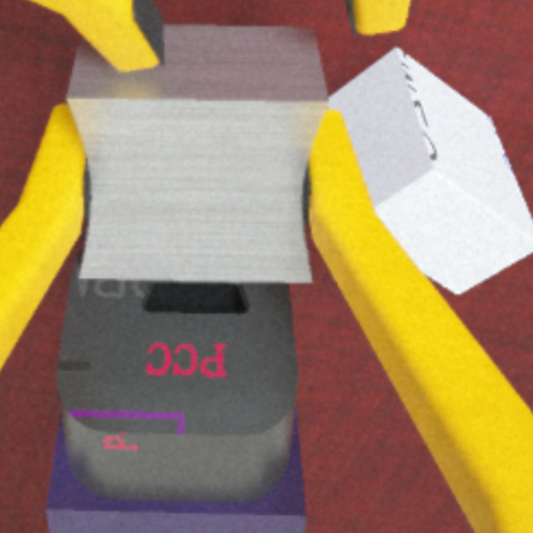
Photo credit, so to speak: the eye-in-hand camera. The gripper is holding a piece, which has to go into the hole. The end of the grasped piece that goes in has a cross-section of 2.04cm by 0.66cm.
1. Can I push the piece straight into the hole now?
No. Tilt the piece's rear end 5° towards the camera, pivoting on its leading end. Then push it straight in.
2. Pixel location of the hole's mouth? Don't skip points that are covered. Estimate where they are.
[195, 292]
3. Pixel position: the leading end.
[195, 269]
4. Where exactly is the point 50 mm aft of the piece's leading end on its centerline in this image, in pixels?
[197, 76]
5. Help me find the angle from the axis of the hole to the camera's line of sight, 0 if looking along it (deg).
33°
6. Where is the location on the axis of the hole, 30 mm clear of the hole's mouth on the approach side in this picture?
[196, 198]
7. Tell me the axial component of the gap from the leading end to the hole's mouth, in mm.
8.4 mm
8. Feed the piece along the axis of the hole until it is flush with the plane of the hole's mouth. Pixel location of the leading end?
[195, 293]
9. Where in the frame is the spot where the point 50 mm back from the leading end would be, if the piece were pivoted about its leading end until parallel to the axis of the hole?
[197, 93]
